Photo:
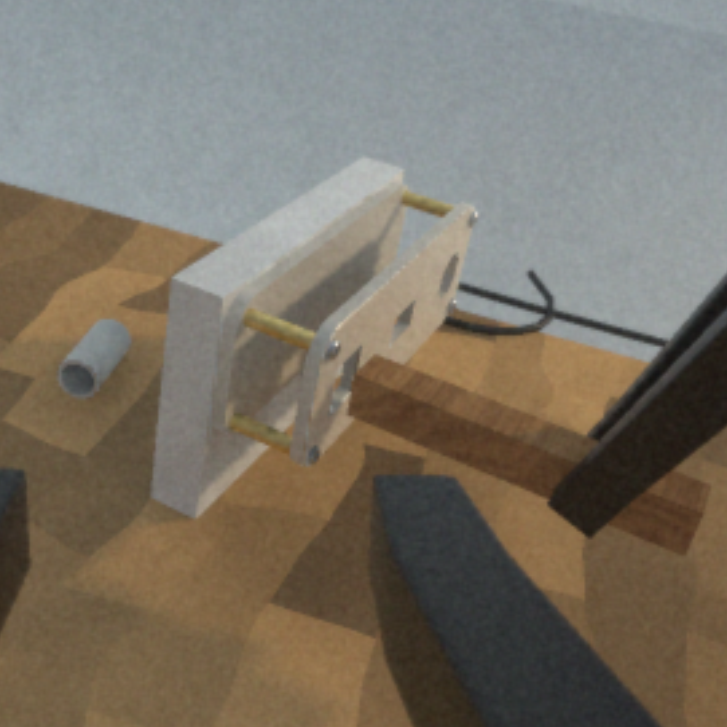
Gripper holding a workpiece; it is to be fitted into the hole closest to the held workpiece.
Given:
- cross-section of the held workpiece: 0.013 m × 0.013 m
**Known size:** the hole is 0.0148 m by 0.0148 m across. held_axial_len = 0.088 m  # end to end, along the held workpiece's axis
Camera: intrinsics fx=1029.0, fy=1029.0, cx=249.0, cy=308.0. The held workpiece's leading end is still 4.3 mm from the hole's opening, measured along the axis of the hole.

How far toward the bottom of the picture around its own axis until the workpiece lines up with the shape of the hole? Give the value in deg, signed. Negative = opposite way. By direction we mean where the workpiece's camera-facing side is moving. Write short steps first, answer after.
Across its tip, its midline runs from [356, 403] to [365, 363]
Matched to the hole, that would run from [356, 403] to [365, 363]
So it's rolled about 0°
=> 0
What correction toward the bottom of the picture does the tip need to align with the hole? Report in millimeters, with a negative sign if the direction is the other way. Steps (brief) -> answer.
Tip at [360, 384], hole at [345, 380]
Gap along the axis ≈ 4.3 mm
Pushed straight in, it lands at [346, 378]
Its miss has a component of 2.6 px toward the top of the picture
Scale that way ≈ 3.7 px/mm
Offset = 2.6 / 3.7 = 0.7 mm
=> 0.7
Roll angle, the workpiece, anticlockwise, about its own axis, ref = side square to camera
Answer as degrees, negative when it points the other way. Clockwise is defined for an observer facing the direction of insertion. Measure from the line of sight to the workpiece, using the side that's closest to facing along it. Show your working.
Across its tip, its midline runs from [356, 403] to [365, 363]
Square to the camera, that would run from [351, 406] to [369, 361]
So it's rolled about 33° anticlockwise
=> 33
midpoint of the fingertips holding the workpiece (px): [584, 488]
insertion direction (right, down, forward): [-0.86, -0.33, 0.38]
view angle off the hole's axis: 74°
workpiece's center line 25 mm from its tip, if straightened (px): [447, 418]
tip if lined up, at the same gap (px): [359, 386]
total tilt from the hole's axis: 0°
